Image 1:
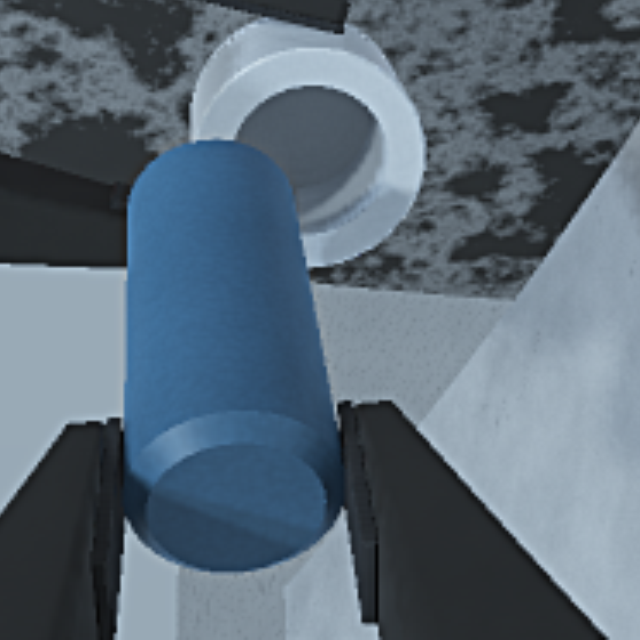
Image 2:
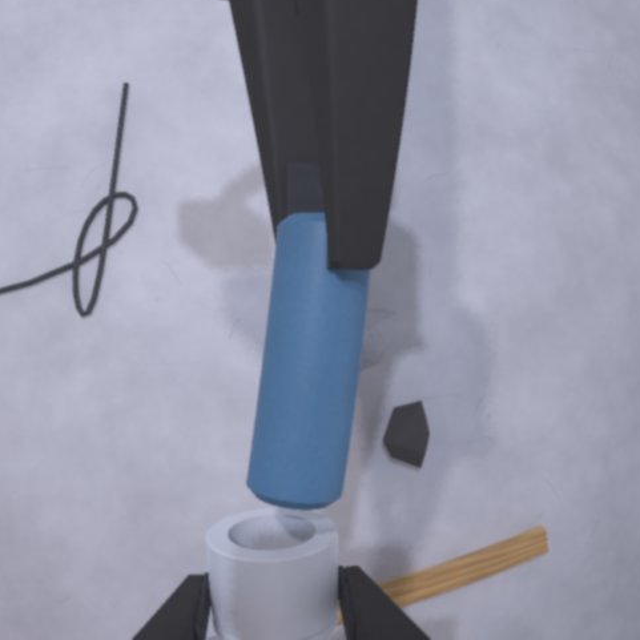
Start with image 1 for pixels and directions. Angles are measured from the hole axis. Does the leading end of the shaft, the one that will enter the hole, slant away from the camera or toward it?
toward
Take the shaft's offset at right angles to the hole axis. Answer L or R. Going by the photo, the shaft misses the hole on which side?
L
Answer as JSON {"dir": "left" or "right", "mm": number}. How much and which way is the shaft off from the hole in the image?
{"dir": "left", "mm": 12}
